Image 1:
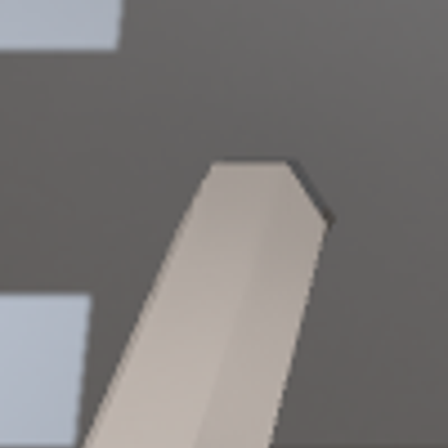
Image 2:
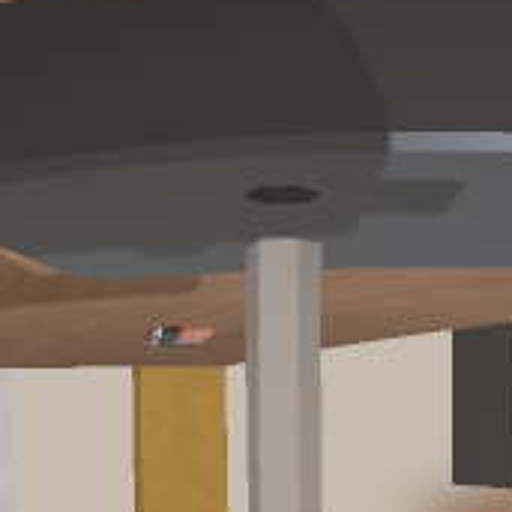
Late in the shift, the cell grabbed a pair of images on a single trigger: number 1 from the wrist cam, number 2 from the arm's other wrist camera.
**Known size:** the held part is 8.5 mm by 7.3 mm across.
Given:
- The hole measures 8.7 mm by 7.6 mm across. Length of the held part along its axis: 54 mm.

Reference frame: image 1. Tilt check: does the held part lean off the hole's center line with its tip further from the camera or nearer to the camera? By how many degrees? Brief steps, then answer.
Tip at (254, 221)
30 mm back along its center line: (184, 421)
If it were straight, that would be at (185, 433)
The difference has a component of 10.7 px nearer to the camera
At about 19.25 px/mm, that's 10.7 / 19.25 = 0.6 mm
Its back end leans asin(0.6 / 30) = 1° that way, so its tip points further from the camera
Final answer: Further, 1°
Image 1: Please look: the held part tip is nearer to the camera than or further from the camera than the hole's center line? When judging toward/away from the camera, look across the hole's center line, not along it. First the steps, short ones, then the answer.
Image 1: tip at (254, 221), hole at (263, 219)
Image 2: tip at (283, 241), hole at (282, 195)
Let g be the gap along the axis, d the offset away from image 1's camera, and s the offset to the right in image 1
s ≈ -0.5 mm
In image 1 it looks 0.3 mm out along the axis: 0.34 g + 0.94 d = 0.3
In image 2 it looks 5.3 mm out along the axis: 0.97 g - 0.26 d - 0.04 s = 5.3
Solving: g = 5.0 mm, d = -1.5 mm
Final answer: Nearer
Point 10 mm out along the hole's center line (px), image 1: (245, 277)
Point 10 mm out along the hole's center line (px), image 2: (281, 282)
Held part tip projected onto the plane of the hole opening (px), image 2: (284, 198)
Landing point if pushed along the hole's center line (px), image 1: (263, 193)
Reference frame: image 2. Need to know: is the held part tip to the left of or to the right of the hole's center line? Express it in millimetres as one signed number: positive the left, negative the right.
-0.2
